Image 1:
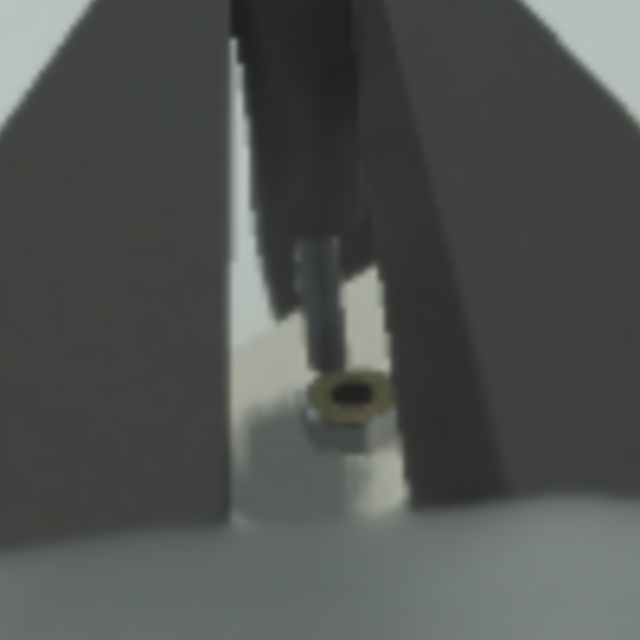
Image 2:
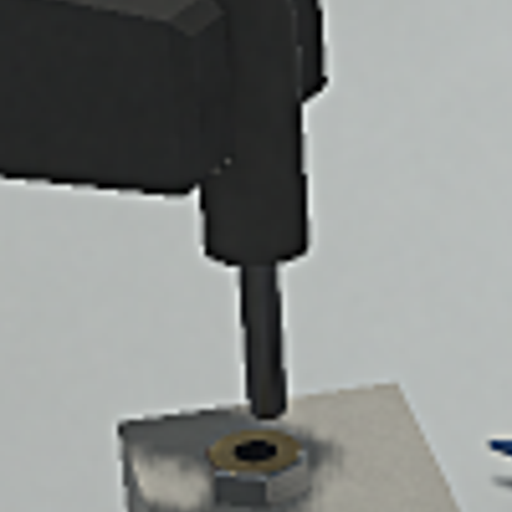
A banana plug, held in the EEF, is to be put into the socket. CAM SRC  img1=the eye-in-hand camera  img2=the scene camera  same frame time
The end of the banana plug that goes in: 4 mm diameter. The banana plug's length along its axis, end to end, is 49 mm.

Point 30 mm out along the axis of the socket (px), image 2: (232, 176)
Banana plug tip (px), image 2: (268, 414)
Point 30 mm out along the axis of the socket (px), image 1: (345, 122)
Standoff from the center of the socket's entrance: 3.3 mm
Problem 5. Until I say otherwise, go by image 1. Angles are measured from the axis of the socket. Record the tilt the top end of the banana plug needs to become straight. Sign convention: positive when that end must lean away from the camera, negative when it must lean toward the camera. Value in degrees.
2°
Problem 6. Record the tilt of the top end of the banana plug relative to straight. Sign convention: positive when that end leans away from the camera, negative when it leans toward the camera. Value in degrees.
-2°
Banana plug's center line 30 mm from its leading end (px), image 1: (301, 94)
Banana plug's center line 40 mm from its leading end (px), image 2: (242, 29)
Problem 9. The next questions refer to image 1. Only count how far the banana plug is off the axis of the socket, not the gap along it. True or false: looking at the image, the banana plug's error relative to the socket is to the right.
False
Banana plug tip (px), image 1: (328, 366)
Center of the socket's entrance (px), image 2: (255, 451)
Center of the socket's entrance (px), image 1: (352, 394)
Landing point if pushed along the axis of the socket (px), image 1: (329, 393)
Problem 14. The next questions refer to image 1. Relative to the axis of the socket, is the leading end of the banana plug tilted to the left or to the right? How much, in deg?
Right, 3°
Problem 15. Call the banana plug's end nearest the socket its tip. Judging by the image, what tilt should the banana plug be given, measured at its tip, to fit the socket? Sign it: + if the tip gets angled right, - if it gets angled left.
-3°
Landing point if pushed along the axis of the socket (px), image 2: (270, 442)
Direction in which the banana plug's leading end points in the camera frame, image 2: [0.01, 0.87, 0.50]
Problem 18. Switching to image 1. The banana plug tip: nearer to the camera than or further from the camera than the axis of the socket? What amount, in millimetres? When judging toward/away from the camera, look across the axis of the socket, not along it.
Further, 0.3 mm
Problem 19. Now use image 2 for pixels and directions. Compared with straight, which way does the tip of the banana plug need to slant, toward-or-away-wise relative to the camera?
Away from the camera
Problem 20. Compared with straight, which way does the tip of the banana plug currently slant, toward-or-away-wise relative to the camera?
Toward the camera
